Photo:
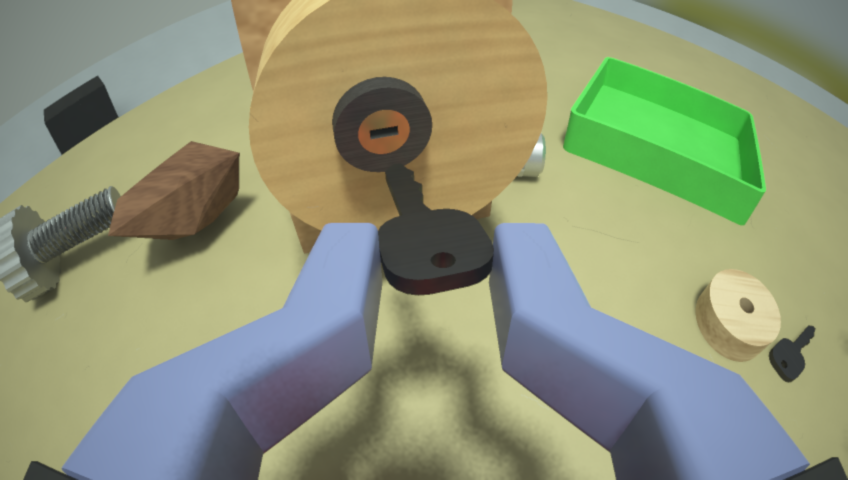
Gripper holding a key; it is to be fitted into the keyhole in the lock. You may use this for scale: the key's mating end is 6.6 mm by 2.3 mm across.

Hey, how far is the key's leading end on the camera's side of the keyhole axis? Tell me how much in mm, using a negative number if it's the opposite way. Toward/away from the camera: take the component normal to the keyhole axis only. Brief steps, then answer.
Leading end at [397, 168], keyhole at [384, 132]
Gap along the axis ≈ 9.3 mm
Pushed straight in, it lands at [389, 146]
Its miss has a component of 15.3 px further from the camera
Scale that way ≈ 3.32 px/mm
Offset = 15.3 / 3.32 = 4.6 mm
Answer: -4.6
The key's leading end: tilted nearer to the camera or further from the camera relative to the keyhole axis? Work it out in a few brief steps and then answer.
If it were straight, the key would be seen about 38° from end-on
It's seen about 28° from end-on
Its tail end leans 38 - 28 = 10° nearer to the camera, so its leading end points further from the camera
Answer: Further
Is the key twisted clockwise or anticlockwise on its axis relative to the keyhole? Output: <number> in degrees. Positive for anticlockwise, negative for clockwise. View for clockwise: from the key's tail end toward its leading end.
-2
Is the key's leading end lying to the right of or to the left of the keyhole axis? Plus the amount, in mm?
0.2 mm right
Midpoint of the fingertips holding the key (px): [435, 258]
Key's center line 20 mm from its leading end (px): [417, 212]
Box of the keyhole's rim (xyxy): [369, 125, 398, 139]
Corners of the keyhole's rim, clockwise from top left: [369, 130], [397, 125], [398, 134], [370, 139]
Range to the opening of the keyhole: 10.3 cm
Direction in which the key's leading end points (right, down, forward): [-0.26, -0.58, 0.77]
